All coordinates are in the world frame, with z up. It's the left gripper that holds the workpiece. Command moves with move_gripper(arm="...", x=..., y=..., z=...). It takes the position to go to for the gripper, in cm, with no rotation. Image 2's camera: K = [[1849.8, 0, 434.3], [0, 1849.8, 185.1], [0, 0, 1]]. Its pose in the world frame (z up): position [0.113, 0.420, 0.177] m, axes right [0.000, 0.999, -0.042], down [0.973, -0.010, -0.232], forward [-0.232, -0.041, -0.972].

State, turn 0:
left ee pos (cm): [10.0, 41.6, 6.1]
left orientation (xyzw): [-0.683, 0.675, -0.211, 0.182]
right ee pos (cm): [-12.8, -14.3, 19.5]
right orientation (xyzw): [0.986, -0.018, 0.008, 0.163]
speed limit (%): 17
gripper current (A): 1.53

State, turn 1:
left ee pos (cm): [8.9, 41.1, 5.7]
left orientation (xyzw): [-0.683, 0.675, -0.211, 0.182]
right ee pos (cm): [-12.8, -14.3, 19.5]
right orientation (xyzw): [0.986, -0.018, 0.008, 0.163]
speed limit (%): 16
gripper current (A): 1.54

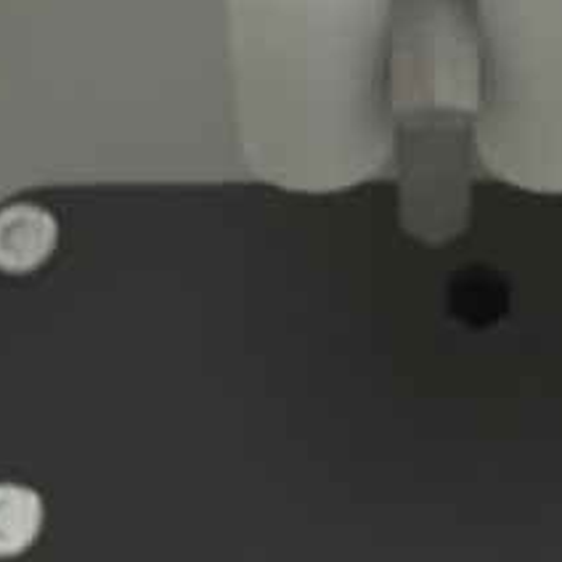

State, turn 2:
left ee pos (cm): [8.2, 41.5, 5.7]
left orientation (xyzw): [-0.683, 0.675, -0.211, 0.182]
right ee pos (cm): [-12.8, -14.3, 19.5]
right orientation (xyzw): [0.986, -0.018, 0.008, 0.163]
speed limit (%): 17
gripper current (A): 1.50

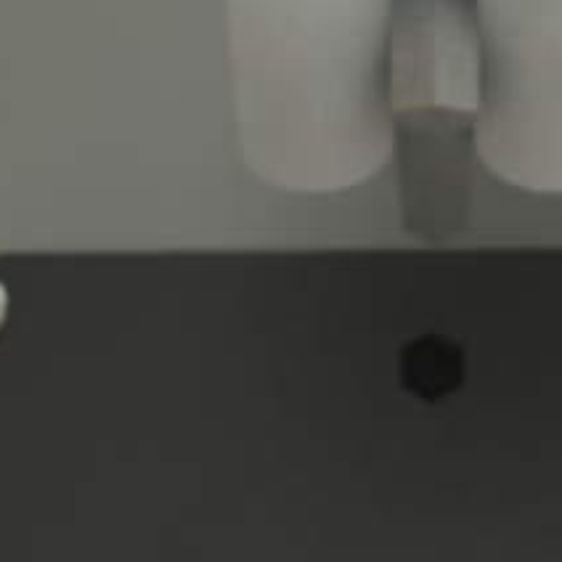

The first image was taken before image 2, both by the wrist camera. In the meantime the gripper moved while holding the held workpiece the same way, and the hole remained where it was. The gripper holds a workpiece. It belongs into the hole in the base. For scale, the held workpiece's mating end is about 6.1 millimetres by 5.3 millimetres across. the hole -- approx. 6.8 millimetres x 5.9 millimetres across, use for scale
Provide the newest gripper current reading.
1.50 A

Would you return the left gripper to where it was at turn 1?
move_gripper(arm="left", x=8.9, y=41.1, z=5.7)
